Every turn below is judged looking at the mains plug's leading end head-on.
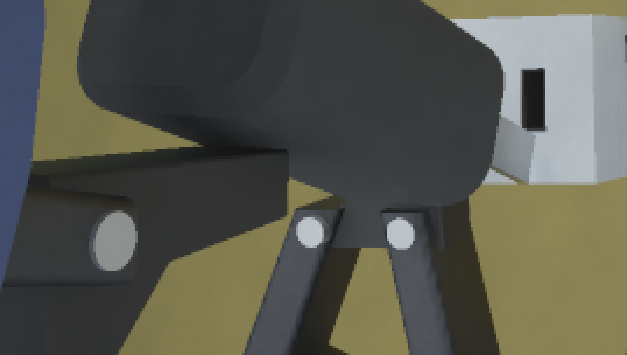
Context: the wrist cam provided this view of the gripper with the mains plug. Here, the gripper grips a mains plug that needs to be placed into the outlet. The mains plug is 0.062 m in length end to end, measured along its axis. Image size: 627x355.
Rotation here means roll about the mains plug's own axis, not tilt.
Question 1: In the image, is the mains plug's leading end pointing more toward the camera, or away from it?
Away
